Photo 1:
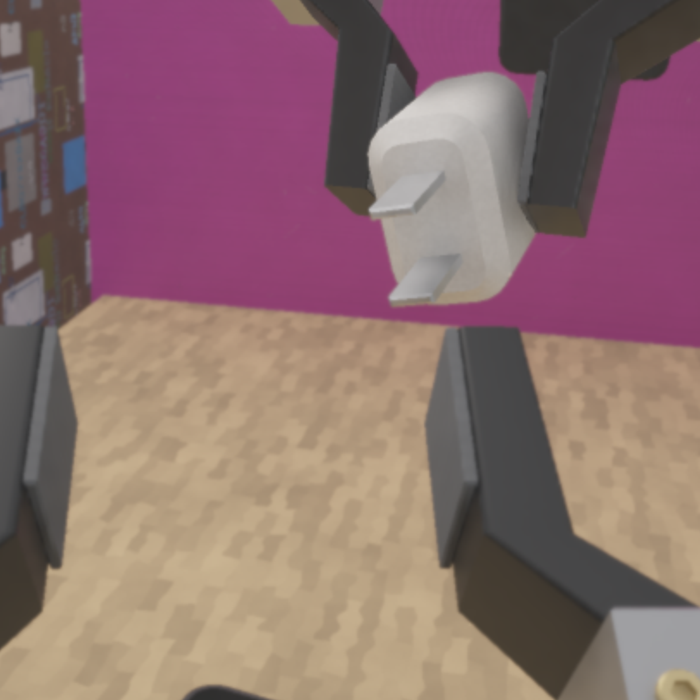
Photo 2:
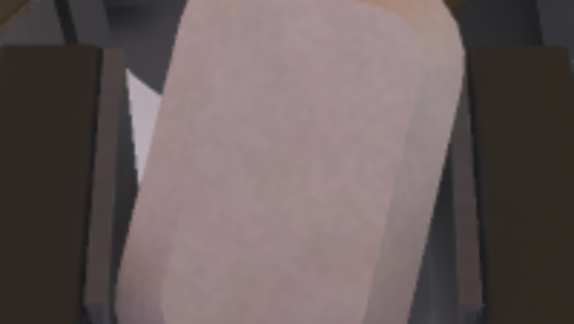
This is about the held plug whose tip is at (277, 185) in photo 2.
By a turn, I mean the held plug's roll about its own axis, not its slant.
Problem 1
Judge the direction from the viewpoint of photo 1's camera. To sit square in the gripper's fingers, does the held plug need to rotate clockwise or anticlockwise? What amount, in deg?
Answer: 13 degrees clockwise
